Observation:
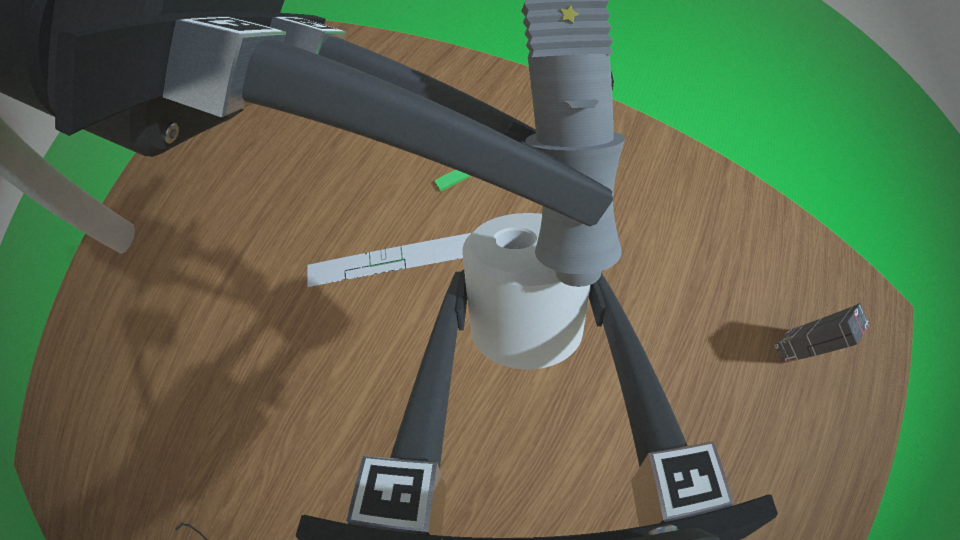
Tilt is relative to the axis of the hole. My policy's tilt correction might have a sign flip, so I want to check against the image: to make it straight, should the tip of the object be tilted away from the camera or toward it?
The tip should be tilted away from the camera.

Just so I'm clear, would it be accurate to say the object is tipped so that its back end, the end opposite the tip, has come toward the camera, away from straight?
No

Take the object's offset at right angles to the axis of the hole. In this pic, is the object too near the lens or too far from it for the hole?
Too near

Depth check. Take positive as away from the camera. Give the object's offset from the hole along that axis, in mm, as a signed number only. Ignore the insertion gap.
-23

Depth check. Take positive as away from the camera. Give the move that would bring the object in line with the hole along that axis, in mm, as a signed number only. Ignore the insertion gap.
+23

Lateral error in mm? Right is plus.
20 mm

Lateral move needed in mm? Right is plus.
-20 mm

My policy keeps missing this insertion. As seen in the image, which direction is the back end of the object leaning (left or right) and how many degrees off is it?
Left, 4 degrees

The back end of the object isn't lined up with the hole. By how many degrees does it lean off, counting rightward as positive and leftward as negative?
-4°
